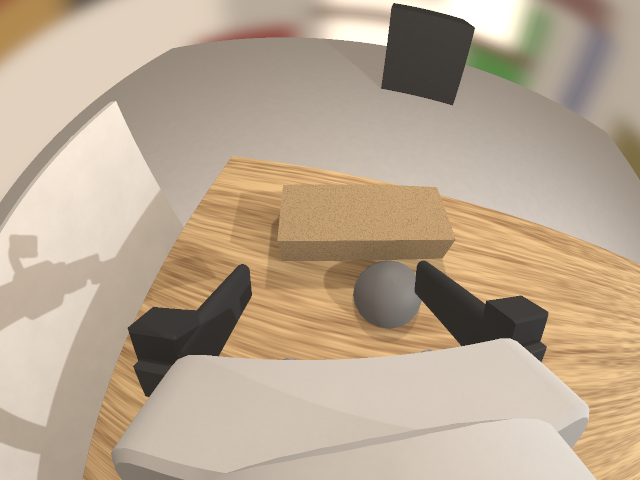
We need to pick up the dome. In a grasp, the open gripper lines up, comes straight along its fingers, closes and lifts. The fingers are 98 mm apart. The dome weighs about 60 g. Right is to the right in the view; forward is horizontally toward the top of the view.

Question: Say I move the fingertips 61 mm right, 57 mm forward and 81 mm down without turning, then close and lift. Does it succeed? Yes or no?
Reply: No

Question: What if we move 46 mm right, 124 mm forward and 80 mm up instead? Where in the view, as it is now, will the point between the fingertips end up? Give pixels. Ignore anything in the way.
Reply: [397, 64]

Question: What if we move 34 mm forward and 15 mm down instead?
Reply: [332, 245]

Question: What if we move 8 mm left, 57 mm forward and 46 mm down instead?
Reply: [320, 242]

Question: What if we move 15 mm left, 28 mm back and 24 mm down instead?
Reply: [309, 338]

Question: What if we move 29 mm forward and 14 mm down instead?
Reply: [332, 250]

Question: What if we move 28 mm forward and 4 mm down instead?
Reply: [333, 244]

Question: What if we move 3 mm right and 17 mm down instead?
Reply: [337, 292]

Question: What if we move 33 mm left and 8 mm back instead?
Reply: [277, 292]
